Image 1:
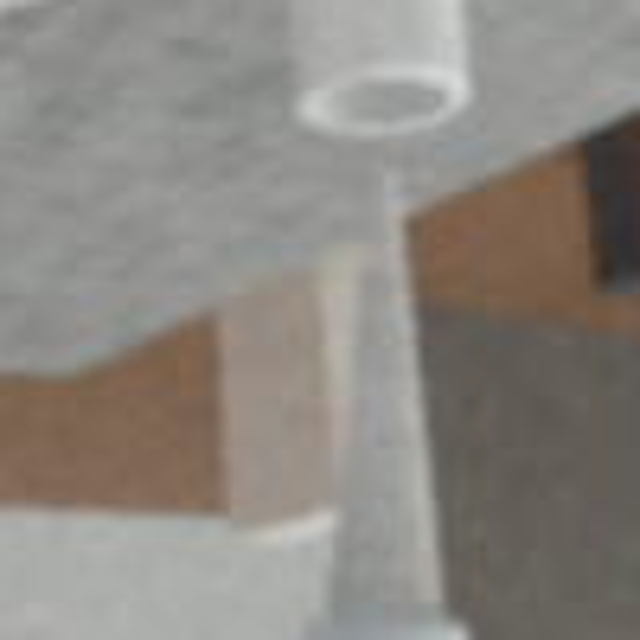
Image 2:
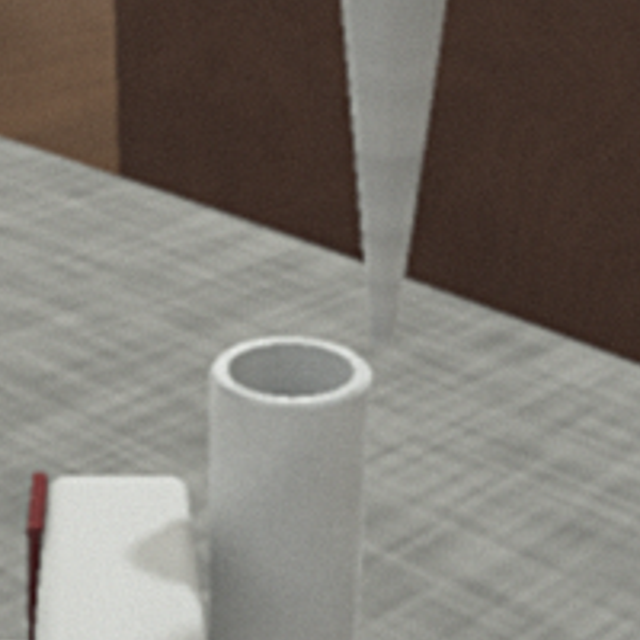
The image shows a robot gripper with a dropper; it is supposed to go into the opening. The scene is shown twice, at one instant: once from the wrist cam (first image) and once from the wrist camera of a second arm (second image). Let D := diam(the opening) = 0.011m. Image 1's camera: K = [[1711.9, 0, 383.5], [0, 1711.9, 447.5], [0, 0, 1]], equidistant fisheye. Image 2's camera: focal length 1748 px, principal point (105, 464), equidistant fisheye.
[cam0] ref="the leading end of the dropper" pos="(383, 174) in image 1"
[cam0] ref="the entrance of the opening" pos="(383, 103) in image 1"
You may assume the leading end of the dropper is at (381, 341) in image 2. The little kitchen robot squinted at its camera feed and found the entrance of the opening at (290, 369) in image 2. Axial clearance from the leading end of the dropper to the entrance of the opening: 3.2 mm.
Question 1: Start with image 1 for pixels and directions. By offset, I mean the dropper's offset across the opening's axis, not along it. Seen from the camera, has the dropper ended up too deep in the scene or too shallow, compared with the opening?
Too deep

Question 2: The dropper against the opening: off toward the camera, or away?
away
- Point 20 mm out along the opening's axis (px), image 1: (402, 347)
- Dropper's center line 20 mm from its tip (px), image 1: (383, 409)
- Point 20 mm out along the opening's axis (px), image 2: (295, 145)
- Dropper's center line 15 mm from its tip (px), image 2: (388, 177)
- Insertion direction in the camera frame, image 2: [0.03, 0.88, 0.48]
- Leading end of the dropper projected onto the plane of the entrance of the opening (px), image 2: (380, 375)
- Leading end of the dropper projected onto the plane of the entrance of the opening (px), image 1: (381, 138)
